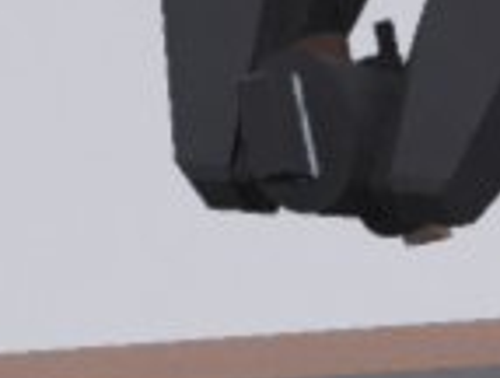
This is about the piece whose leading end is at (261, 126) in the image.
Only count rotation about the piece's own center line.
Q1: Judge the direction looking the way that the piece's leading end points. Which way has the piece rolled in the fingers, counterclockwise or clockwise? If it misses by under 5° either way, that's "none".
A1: Clockwise
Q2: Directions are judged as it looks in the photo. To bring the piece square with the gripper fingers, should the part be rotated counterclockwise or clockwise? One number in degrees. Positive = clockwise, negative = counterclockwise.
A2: 15.4
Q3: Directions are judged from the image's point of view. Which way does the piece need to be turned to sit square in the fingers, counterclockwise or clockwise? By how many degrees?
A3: 15.4° clockwise
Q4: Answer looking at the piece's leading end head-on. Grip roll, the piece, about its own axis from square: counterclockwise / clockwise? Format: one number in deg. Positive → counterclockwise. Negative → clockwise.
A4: 15.4
